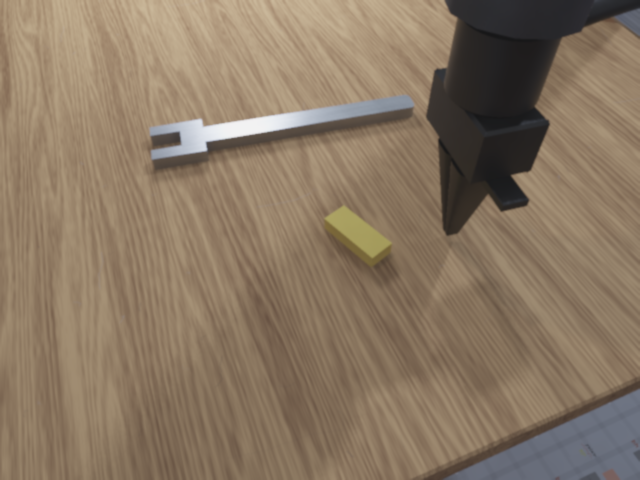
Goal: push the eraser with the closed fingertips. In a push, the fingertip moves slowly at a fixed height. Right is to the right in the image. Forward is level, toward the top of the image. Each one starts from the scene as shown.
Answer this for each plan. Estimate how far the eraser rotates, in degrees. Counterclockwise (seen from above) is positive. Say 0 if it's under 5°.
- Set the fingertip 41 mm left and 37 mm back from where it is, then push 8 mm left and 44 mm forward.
41
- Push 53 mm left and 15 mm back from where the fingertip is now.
-18
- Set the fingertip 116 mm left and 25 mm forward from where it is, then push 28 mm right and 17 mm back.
0
